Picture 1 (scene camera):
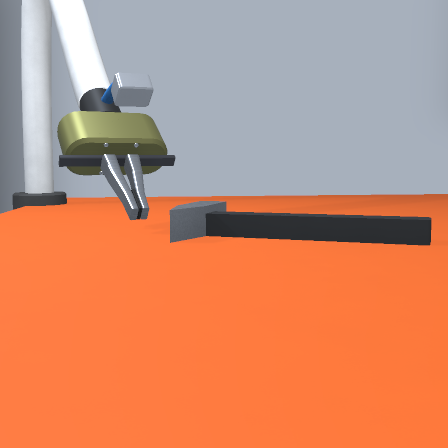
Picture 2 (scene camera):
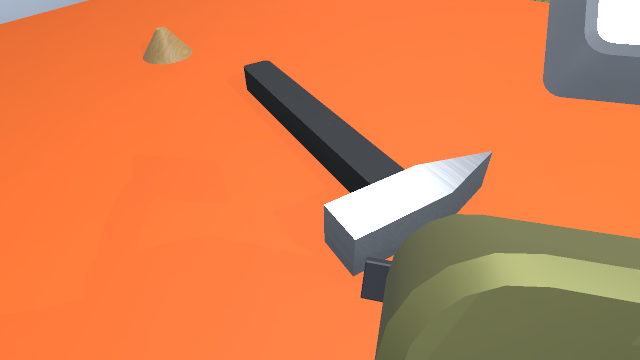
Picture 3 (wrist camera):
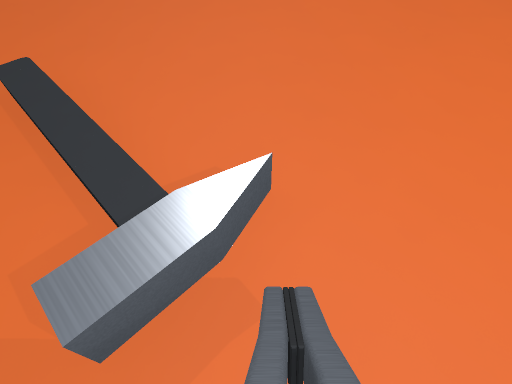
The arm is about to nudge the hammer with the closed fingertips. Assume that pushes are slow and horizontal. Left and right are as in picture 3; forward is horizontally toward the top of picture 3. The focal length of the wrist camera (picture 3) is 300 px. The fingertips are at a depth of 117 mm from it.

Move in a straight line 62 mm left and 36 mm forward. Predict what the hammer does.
It slides along with almost no turn.
